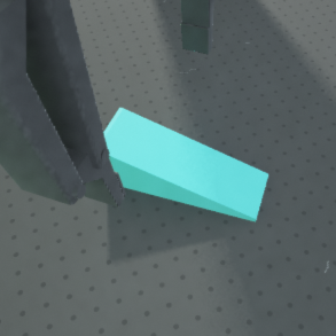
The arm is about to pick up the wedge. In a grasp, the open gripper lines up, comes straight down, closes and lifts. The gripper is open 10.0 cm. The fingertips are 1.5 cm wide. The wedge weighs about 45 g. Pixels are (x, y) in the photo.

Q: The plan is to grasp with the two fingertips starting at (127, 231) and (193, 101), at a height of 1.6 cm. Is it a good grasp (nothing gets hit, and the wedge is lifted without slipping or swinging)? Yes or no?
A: Yes
